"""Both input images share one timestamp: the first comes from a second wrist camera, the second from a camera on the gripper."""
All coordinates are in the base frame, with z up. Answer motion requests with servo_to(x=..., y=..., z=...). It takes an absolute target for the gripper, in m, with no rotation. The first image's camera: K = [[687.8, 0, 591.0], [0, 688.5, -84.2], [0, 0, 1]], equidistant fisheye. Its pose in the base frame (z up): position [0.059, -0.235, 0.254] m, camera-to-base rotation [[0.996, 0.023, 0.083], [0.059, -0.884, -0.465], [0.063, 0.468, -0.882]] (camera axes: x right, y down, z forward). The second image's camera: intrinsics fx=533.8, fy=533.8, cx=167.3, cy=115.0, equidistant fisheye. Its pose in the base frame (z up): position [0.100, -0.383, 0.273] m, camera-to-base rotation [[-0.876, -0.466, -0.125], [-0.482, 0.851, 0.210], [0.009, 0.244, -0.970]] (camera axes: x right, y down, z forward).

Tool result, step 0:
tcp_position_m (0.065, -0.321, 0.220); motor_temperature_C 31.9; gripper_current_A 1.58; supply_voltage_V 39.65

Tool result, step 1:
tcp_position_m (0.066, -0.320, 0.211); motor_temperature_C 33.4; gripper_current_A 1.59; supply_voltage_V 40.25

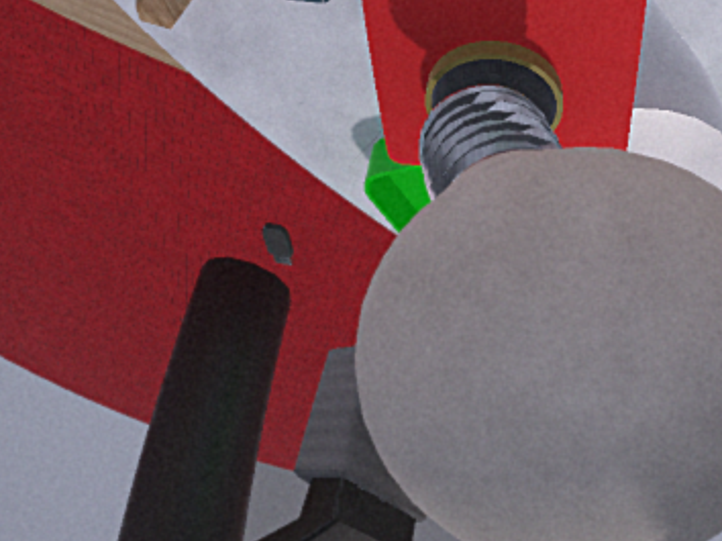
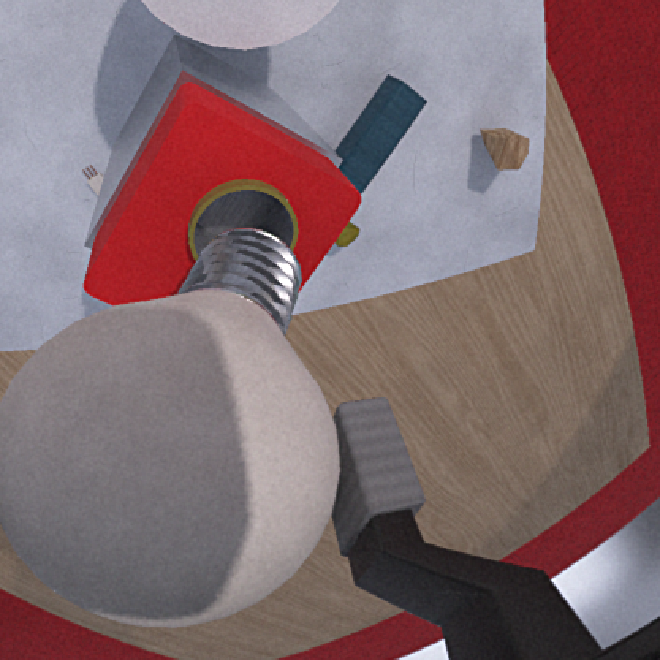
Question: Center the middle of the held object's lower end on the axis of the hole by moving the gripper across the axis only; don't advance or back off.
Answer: servo_to(x=0.068, y=-0.323, z=0.211)
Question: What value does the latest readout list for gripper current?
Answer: 1.59 A
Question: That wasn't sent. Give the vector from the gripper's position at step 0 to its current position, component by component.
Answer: (0.001, 0.001, -0.009)
